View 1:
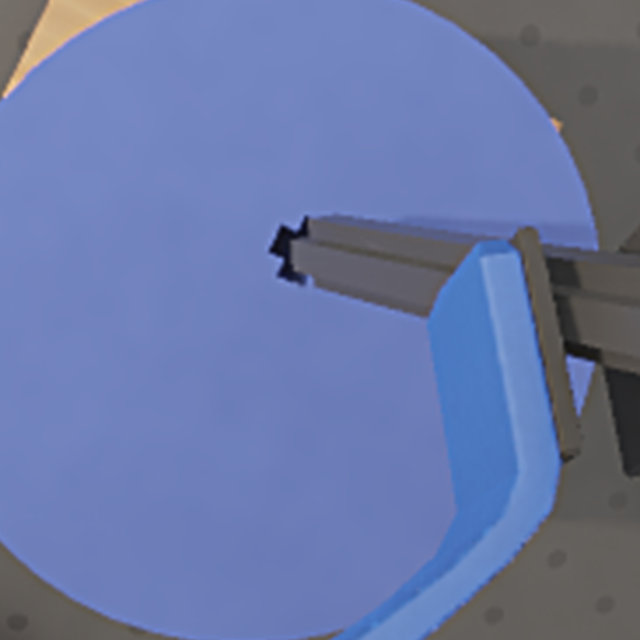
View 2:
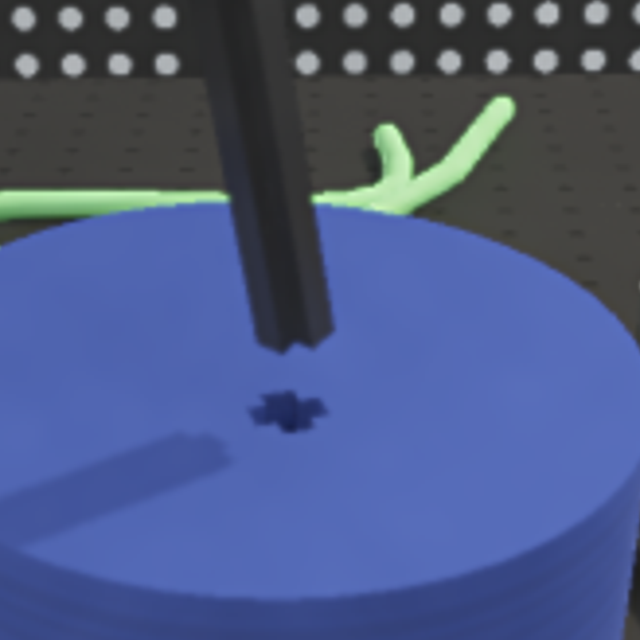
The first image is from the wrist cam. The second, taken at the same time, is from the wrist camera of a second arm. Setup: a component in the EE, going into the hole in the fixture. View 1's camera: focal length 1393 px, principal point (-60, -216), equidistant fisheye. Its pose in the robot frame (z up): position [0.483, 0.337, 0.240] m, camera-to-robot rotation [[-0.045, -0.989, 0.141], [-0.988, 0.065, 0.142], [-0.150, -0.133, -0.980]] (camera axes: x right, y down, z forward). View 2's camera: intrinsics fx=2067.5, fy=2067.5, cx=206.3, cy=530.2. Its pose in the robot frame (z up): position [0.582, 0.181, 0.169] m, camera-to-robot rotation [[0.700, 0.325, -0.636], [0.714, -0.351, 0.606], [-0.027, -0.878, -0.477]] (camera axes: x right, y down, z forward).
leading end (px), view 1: (324, 250)
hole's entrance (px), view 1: (304, 251)
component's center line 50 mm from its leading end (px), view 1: (575, 301)
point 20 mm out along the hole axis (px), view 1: (334, 270)
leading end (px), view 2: (294, 328)
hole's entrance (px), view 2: (288, 411)
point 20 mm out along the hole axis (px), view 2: (293, 235)
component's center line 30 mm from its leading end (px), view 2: (247, 67)
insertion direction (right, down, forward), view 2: [0.00, 0.82, 0.57]
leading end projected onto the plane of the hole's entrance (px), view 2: (291, 417)
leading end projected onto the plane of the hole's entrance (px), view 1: (309, 241)
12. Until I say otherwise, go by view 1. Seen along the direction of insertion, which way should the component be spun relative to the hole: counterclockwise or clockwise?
It should be spun clockwise.
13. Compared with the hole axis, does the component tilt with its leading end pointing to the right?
no
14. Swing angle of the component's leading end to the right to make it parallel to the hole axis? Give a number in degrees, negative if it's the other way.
13
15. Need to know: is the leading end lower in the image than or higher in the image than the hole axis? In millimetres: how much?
higher, 1.1 mm
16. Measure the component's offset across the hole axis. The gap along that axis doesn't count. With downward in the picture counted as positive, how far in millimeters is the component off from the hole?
-1.1 mm
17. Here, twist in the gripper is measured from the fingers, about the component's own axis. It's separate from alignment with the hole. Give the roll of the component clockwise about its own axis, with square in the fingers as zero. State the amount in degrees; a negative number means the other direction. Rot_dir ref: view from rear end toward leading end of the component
-3
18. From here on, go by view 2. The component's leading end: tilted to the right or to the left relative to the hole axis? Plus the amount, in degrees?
right, 10 degrees
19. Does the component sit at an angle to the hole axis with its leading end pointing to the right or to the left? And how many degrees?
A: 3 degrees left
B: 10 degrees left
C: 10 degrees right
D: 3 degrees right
C
